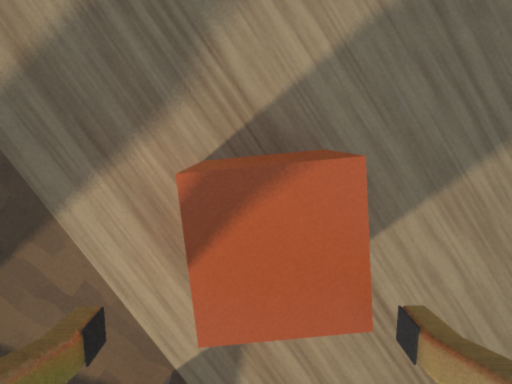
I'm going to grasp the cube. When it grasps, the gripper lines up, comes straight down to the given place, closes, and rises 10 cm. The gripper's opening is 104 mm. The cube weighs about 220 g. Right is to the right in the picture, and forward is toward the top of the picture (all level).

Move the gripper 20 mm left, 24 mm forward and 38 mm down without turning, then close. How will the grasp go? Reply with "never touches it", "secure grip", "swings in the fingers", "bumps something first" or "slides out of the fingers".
bumps something first

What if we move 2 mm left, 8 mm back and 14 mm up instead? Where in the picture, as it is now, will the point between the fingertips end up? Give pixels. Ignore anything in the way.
[245, 369]
